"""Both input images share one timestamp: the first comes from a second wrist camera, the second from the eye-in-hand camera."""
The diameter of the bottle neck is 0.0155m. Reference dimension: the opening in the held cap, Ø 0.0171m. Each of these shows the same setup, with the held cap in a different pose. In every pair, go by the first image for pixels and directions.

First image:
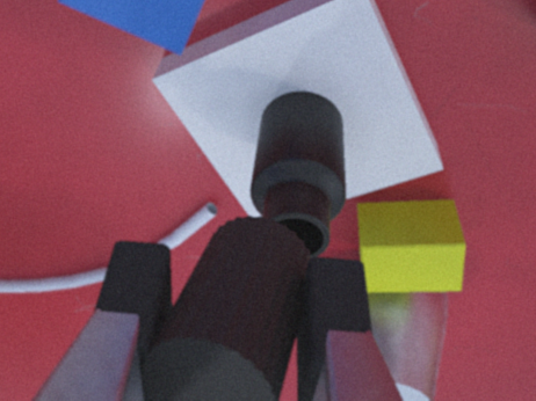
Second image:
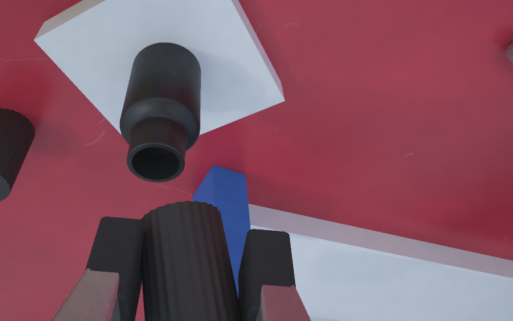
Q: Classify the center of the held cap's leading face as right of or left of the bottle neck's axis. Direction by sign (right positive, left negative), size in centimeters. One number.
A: -0.69
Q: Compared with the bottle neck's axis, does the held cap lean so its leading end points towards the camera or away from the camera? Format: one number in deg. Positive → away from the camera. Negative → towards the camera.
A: +10
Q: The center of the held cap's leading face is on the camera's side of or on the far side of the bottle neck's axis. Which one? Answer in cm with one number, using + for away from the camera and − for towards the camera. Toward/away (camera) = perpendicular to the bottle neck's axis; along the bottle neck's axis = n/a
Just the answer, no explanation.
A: -0.70

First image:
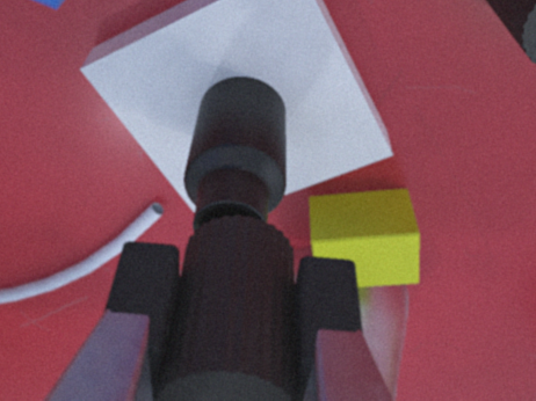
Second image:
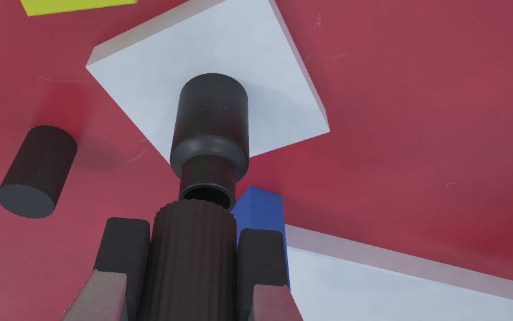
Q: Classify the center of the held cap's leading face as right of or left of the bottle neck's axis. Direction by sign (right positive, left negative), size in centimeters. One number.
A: +0.25
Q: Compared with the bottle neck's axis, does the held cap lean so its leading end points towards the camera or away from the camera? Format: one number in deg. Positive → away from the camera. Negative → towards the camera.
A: 0
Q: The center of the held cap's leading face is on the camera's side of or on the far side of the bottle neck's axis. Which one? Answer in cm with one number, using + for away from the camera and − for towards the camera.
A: -0.04
